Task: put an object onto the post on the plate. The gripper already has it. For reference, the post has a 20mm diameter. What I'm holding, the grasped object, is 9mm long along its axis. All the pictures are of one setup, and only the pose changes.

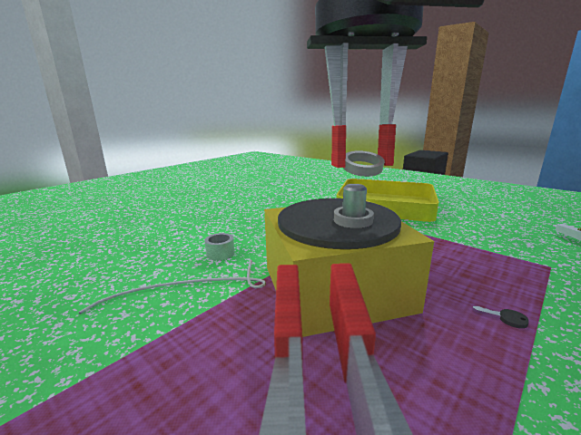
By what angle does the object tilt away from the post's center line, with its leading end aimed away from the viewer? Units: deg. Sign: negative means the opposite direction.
12
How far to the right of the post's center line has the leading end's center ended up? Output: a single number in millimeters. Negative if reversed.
4.9
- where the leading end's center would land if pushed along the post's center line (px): (361, 184)

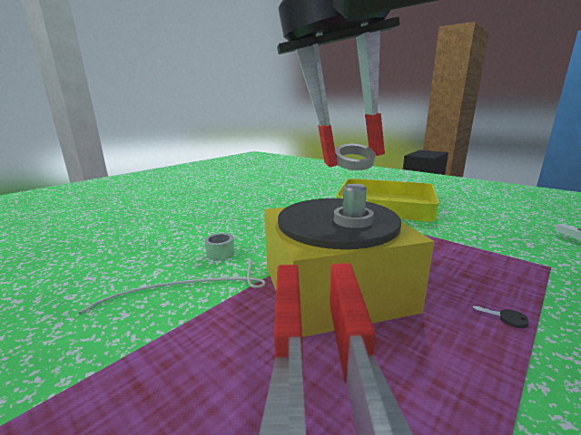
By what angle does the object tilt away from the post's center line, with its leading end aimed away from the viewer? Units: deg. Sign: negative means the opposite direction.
16
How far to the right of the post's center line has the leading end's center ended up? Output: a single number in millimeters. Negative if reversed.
-2.5
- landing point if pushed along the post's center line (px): (352, 183)

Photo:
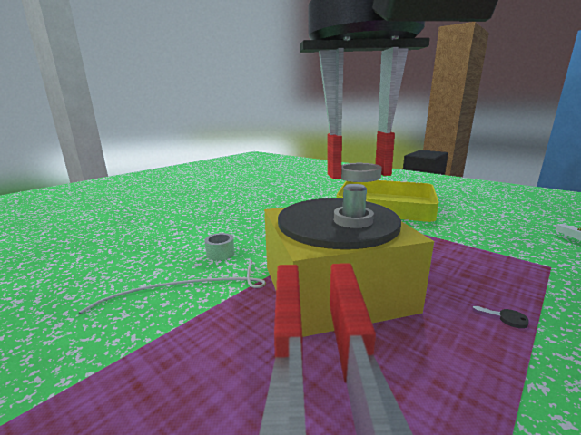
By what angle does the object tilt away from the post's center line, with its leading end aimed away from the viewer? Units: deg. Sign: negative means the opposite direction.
1
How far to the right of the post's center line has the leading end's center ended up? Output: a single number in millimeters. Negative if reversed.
3.0
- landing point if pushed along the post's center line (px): (358, 188)

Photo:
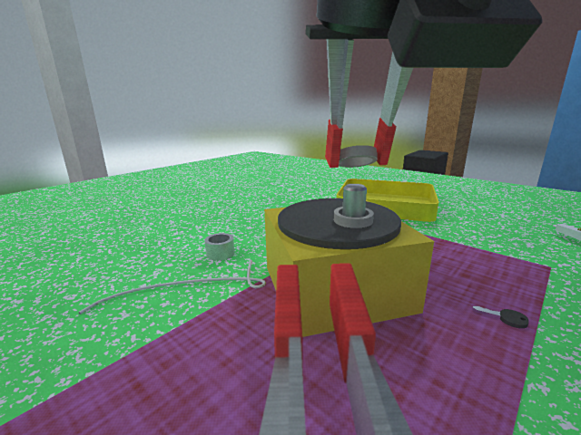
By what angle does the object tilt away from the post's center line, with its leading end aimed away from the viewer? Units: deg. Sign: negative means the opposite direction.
-26
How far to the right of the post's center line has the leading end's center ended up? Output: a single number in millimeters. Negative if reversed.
-0.3
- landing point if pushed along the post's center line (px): (354, 185)

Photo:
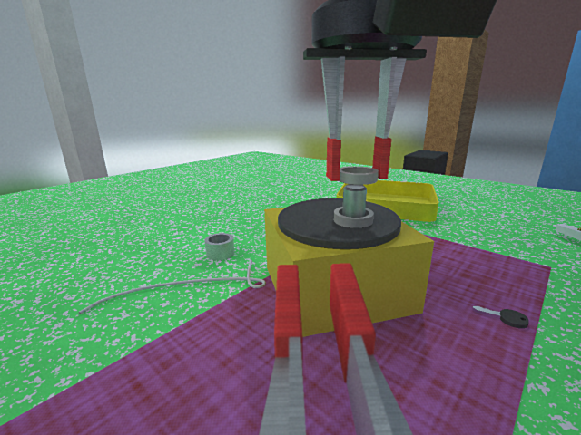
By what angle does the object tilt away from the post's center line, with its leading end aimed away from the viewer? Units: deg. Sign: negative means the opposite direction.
0
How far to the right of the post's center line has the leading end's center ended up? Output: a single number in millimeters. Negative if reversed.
1.0
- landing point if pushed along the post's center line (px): (356, 185)
